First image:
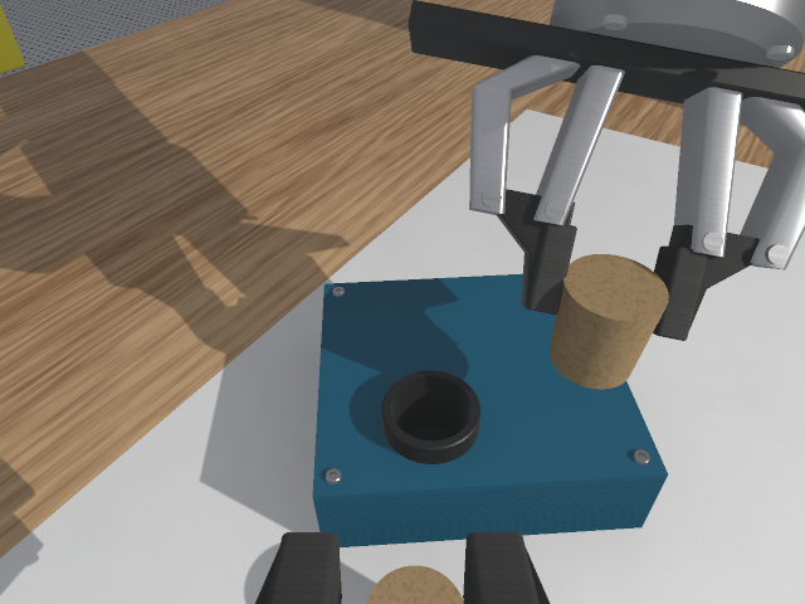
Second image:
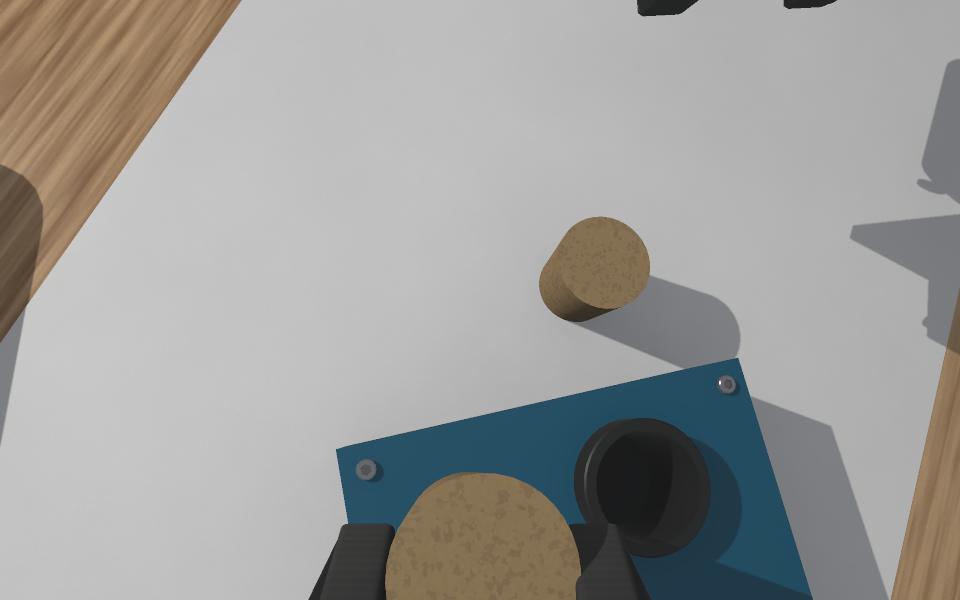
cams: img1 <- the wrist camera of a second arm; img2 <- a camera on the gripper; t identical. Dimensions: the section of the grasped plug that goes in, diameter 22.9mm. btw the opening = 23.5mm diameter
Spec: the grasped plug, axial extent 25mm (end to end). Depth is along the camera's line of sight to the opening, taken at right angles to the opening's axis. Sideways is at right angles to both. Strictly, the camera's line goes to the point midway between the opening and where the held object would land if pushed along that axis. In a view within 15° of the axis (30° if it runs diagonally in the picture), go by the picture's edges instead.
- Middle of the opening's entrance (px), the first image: (431, 406)
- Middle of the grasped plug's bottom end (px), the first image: (590, 357)
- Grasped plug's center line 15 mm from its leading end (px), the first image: (604, 316)
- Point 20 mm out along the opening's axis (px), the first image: (432, 359)
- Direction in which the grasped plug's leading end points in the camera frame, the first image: [-0.03, 0.74, 0.67]
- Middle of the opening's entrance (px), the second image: (649, 486)
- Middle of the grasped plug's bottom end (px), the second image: (468, 539)
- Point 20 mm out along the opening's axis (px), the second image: (696, 496)
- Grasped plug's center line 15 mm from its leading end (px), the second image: (476, 558)
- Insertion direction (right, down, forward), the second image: [-0.14, 0.22, 0.97]
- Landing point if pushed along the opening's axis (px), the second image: (455, 520)
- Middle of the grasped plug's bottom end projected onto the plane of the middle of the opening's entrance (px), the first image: (576, 407)

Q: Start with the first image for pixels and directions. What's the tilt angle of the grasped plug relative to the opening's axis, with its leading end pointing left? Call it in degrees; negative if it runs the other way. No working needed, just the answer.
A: 2

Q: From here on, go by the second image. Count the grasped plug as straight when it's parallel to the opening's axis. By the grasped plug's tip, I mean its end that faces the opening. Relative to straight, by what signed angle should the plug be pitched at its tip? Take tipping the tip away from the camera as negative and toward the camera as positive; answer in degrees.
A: +2°
